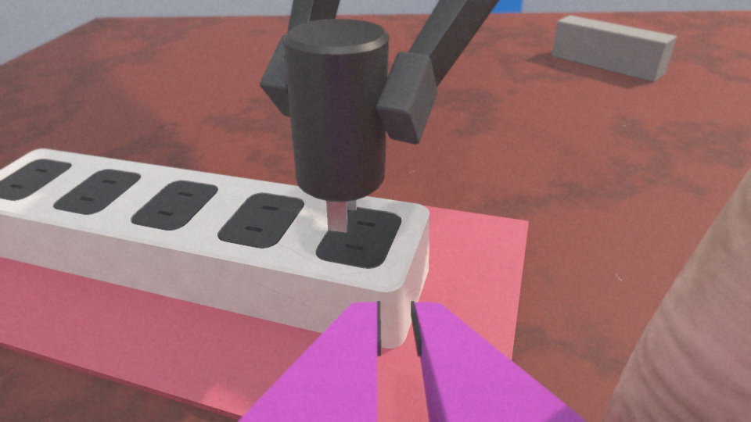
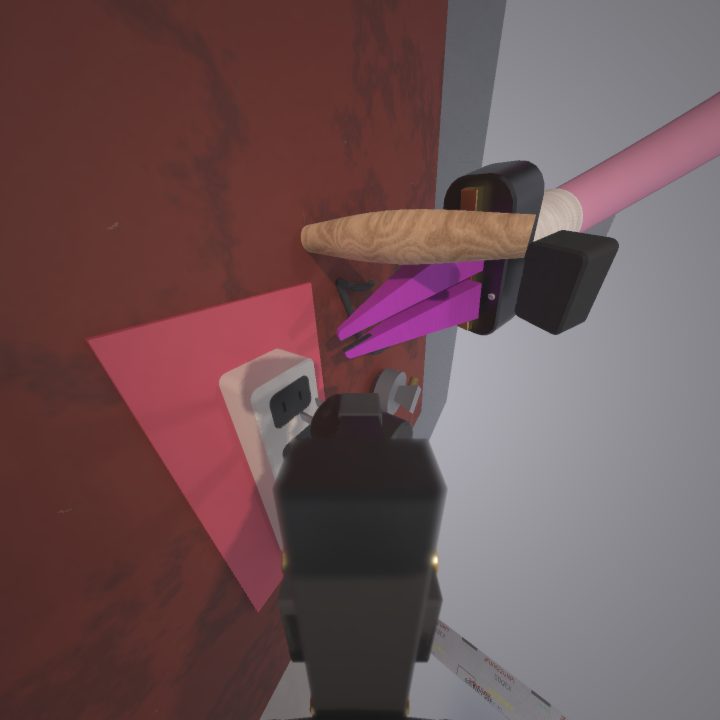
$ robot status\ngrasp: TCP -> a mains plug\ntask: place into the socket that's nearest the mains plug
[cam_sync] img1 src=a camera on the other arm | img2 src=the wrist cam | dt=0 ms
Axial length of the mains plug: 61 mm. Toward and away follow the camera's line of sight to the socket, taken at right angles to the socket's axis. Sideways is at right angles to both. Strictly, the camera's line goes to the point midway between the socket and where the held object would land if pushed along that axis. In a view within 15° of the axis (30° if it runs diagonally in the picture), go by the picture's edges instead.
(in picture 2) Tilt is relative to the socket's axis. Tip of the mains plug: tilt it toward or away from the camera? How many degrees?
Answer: Toward, 5°
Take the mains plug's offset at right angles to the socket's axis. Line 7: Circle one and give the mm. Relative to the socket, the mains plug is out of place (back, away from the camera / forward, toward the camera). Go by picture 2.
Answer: Back, away from the camera, 5 mm
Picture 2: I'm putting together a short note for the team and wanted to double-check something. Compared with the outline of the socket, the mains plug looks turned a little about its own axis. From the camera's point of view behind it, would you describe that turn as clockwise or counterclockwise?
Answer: Counterclockwise
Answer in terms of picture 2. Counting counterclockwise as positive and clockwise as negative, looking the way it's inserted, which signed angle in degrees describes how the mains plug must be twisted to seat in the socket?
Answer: -7°
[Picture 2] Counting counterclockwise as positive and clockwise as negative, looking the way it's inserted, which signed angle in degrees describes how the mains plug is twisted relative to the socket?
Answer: 7°
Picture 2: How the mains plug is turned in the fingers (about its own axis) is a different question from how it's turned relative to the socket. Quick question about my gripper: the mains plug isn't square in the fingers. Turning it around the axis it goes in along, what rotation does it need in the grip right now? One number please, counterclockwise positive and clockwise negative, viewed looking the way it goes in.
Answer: -13°
